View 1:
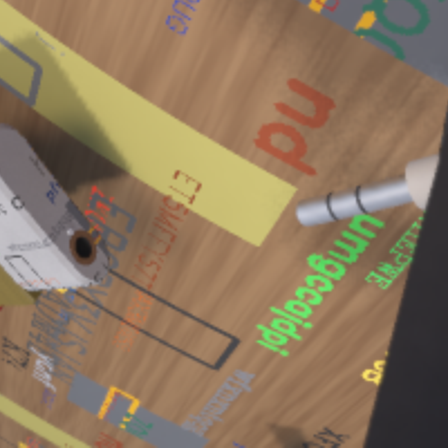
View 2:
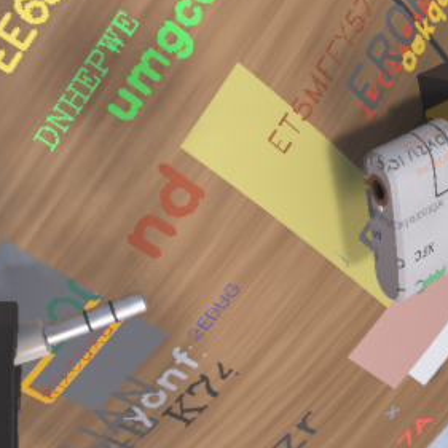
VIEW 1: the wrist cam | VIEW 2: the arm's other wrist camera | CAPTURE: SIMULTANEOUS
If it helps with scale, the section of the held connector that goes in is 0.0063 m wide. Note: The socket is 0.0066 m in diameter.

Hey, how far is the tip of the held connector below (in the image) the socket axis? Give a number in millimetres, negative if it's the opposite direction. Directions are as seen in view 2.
+1.4

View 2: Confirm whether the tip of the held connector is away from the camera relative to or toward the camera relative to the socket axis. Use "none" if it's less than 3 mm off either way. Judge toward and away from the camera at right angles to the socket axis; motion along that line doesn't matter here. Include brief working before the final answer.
View 2: tip at (145, 299), socket at (378, 190)
View 1: tip at (301, 214), socket at (83, 247)
Let g be the gap along the axis, d the offset away from view 2's camera, and s the offset downward in view 2
s ≈ 1.4 mm
In view 2 it looks 68.1 mm out along the axis: 0.87 g + 0.49 d = 68.1
In view 1 it looks 1.5 mm across the axis (down is positive): -0.93 d - 0.36 s = 1.5
Solving: g = 79.5 mm, d = -2.2 mm
Answer: none

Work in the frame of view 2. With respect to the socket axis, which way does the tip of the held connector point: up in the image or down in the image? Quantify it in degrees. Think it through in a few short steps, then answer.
Tip at (145, 299)
30 mm back along its center line: (44, 336)
If it were straight, that would be at (44, 335)
The difference has a component of 0.8 px down in the image
At about 3.5 px/mm, that's 0.8 / 3.5 = 0.2 mm
Its tail end leans asin(0.2 / 30) = 0° that way
Answer: 0°
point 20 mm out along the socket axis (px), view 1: (128, 240)
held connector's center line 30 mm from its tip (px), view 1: (417, 185)
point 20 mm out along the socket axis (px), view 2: (327, 215)
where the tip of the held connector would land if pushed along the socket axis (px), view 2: (383, 192)
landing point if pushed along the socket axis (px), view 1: (79, 253)
